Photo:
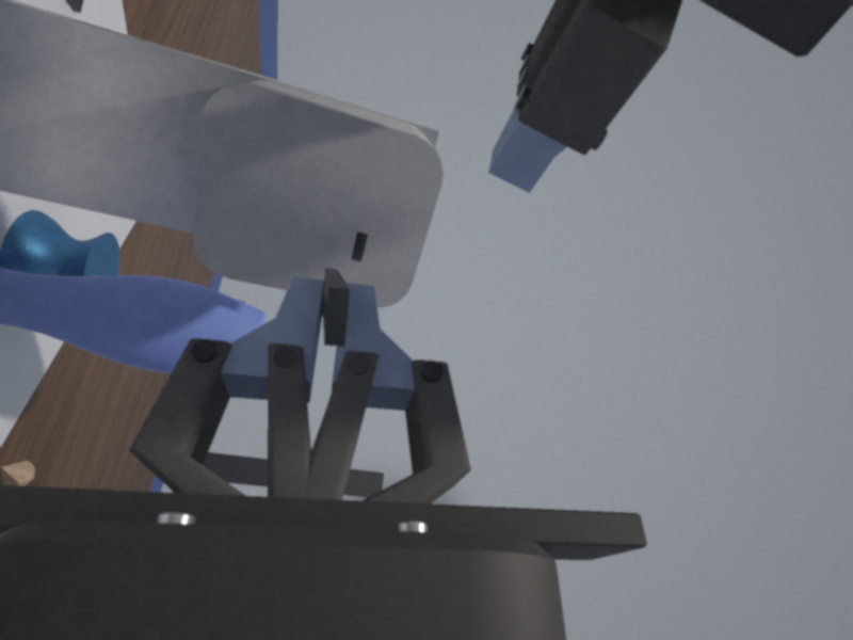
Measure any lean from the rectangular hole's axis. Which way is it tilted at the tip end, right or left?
left
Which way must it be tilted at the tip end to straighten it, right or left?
right
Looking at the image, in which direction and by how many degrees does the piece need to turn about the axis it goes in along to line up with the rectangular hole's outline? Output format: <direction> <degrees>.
clockwise 6
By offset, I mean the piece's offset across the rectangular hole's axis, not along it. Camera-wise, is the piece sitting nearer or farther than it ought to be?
farther
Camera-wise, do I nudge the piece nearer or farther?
nearer
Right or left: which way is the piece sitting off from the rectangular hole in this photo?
left
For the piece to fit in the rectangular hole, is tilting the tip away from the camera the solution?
No
